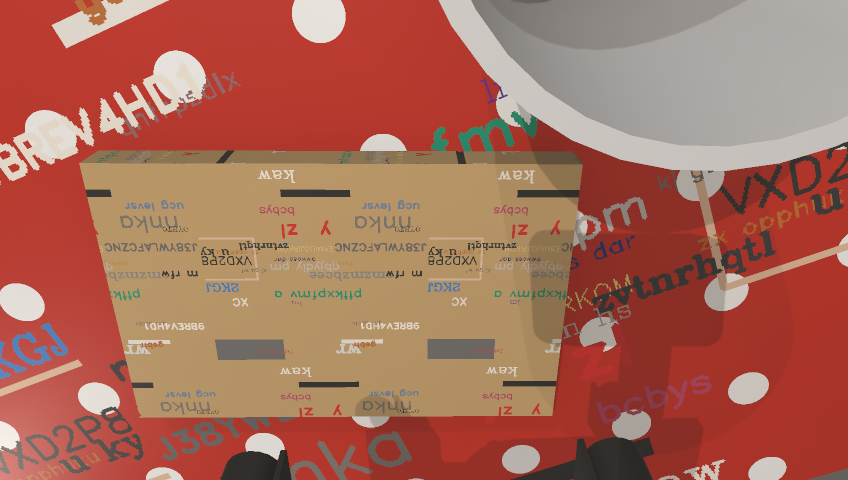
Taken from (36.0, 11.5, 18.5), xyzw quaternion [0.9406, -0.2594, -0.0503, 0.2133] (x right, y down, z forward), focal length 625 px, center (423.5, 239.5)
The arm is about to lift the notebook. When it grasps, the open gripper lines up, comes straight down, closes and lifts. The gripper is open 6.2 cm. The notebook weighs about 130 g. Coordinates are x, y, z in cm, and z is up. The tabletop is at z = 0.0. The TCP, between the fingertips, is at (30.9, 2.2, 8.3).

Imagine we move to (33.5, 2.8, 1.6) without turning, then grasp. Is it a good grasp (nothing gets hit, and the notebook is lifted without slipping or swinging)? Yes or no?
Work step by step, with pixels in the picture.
Open fingertips: (387, 265) and (591, 257)
Their height above the table: 1.6 cm
Way in: clear.
Between the pads: nothing. They close 0.4 cm short of it.
Answer: No

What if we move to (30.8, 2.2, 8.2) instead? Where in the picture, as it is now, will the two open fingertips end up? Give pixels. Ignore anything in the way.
(289, 477) and (569, 466)

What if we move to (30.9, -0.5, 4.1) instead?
(371, 428) and (579, 420)

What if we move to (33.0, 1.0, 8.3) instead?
(403, 479) and (684, 468)

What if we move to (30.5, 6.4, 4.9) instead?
(202, 272) and (456, 262)
